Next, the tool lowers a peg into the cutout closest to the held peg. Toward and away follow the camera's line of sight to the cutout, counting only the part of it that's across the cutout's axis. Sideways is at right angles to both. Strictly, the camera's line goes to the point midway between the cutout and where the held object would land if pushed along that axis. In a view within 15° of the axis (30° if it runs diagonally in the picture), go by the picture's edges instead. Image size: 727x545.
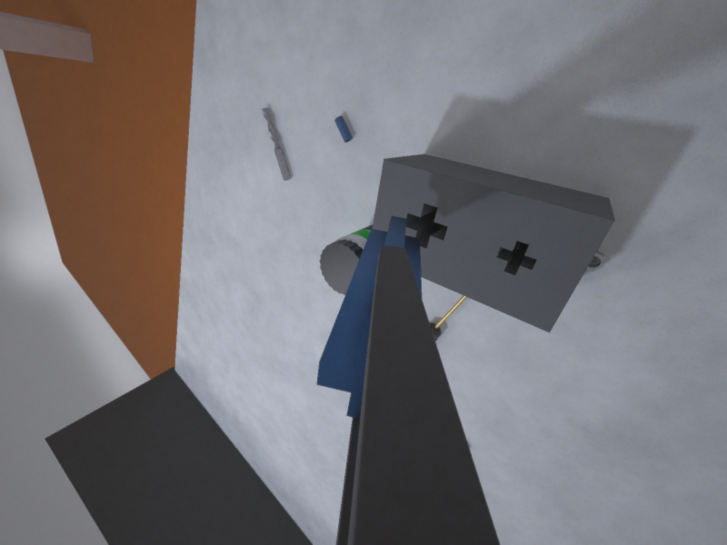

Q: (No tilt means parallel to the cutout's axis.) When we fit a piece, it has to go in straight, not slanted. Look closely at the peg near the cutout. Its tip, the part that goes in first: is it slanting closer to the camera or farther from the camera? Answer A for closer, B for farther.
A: B

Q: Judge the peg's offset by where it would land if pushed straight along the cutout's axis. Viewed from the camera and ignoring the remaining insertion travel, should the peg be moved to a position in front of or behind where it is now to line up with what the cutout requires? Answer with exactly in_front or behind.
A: in_front

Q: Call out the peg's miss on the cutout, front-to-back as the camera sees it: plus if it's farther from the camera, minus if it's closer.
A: +2 mm

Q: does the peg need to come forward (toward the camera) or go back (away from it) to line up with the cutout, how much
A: forward, 2 mm

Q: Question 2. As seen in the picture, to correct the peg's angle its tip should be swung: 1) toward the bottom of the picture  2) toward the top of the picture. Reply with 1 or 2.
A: 1

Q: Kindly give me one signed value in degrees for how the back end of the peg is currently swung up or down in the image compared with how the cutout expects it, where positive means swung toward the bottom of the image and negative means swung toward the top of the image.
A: +17°

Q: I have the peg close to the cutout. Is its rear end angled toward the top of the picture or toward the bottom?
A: Bottom

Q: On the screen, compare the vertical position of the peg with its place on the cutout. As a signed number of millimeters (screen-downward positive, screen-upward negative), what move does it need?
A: +2 mm

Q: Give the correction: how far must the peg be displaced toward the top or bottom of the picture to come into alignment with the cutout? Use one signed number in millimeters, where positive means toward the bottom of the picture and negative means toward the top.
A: +2 mm

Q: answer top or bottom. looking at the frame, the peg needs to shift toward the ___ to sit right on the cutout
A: bottom
